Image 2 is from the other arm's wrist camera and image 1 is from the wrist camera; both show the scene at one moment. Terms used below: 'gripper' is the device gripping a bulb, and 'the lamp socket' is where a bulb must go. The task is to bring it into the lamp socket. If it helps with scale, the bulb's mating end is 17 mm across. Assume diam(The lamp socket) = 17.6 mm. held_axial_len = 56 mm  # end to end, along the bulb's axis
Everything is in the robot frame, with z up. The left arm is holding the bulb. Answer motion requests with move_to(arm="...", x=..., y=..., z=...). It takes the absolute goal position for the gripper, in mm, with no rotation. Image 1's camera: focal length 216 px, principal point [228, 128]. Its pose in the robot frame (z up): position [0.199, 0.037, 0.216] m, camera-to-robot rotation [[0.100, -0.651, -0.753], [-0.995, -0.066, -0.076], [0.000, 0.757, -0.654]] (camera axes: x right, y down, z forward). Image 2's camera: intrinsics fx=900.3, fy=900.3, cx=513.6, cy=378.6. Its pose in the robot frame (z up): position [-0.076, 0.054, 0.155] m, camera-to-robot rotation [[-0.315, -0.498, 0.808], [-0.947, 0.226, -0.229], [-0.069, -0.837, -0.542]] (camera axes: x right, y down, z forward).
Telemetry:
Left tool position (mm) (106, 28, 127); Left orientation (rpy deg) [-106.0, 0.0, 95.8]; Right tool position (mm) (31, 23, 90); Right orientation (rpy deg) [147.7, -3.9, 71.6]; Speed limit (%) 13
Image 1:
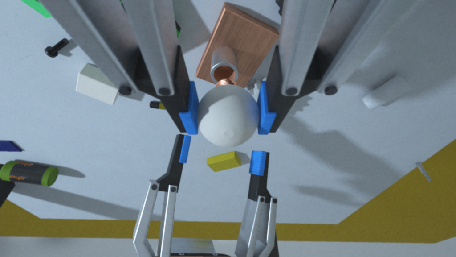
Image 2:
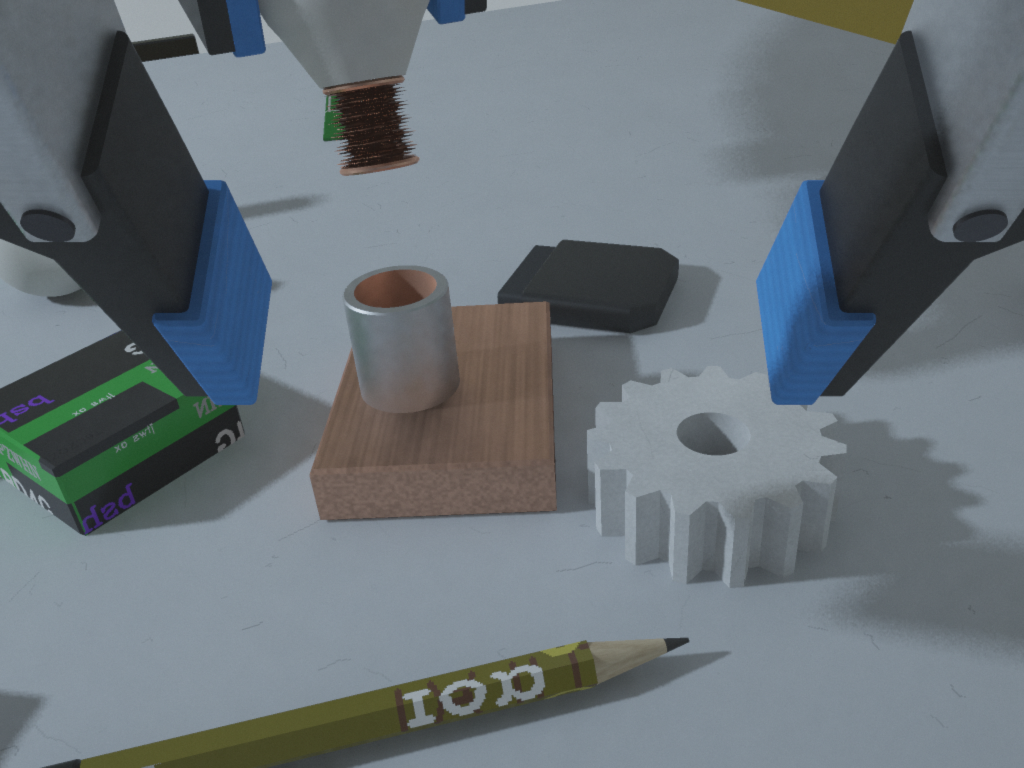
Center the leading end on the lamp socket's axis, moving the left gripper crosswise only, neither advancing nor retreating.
move_to(arm="left", x=100, y=30, z=127)
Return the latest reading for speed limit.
13%
